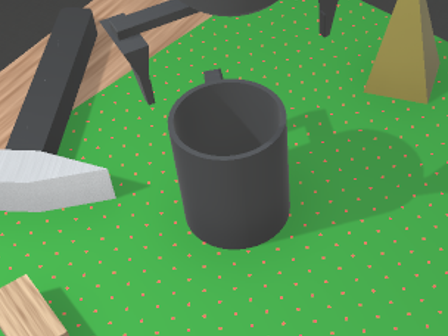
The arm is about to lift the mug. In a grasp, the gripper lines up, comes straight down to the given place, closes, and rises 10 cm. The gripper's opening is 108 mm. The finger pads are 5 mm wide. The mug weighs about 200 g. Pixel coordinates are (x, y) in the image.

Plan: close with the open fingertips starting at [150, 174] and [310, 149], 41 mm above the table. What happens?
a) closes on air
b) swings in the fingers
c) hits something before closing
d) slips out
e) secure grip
e
